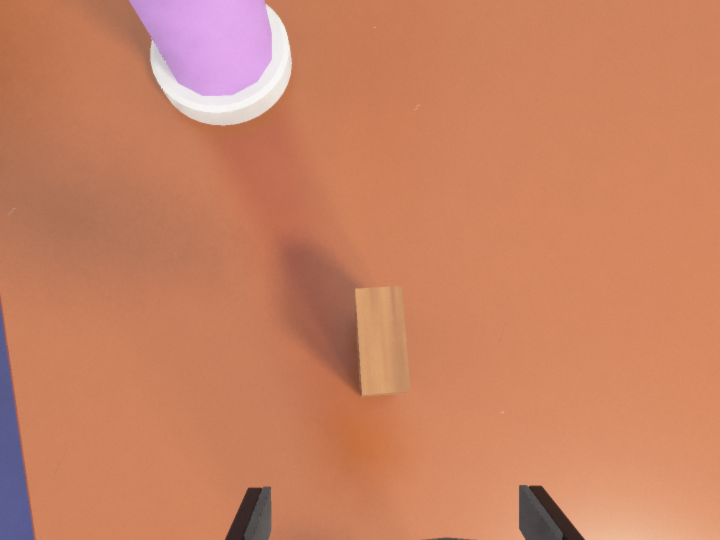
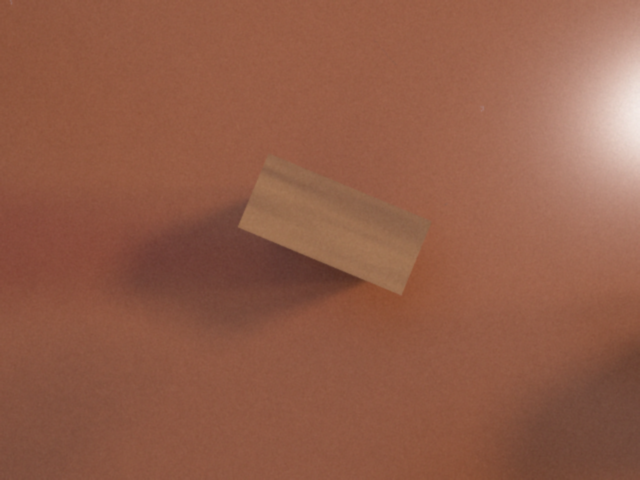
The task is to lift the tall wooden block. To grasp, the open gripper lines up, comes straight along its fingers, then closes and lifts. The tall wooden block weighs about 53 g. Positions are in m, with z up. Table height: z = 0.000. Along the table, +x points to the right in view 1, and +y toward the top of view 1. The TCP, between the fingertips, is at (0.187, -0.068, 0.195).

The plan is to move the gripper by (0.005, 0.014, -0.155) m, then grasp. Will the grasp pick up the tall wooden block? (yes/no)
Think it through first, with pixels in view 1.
Open fingertips: (325, 425) and (442, 424)
Their height above the table: 0.040 m
Way in: clear.
Between the pads: nothing. They close 0.010 m to the side of it.
Answer: no

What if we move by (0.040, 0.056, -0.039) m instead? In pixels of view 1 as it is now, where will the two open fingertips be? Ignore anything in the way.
(412, 308) and (593, 307)

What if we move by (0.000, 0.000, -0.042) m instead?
(290, 484) and (481, 483)

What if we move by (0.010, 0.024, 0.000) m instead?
(312, 409) and (550, 408)

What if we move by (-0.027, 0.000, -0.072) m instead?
(225, 472) and (389, 471)
